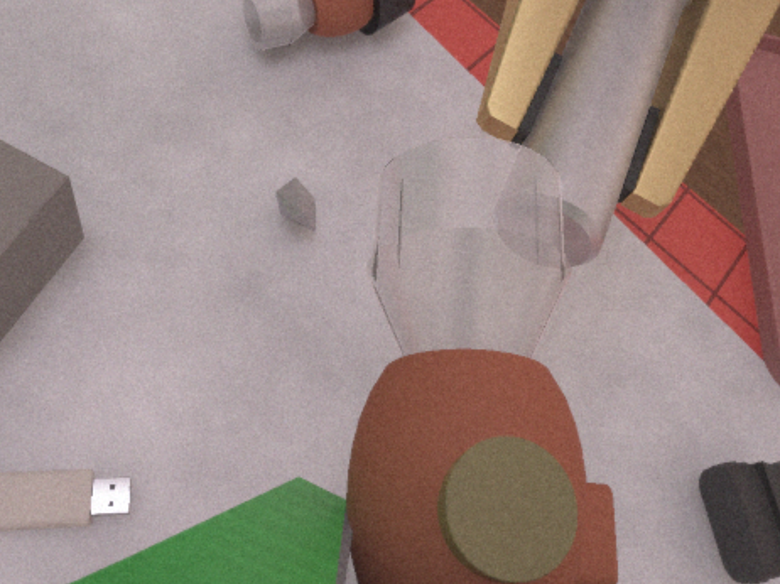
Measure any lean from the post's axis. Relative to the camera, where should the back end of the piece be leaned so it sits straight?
Toward the camera
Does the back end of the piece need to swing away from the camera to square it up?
No
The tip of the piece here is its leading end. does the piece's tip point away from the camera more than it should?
no
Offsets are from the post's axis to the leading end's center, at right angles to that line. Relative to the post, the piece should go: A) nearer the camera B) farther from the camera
B
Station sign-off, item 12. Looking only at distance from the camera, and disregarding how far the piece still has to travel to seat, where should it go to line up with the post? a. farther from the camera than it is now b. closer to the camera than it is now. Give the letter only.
a
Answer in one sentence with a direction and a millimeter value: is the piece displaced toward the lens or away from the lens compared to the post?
It is displaced 10.6 mm toward the lens.
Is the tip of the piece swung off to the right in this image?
No.
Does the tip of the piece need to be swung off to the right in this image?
Yes.
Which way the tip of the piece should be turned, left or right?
It should be turned to the right.
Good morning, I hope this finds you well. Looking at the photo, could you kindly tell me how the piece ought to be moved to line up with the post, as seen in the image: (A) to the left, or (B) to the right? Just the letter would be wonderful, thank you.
B
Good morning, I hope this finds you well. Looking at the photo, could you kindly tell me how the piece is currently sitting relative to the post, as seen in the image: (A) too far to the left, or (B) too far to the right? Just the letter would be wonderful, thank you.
A
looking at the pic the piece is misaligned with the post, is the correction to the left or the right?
to the right
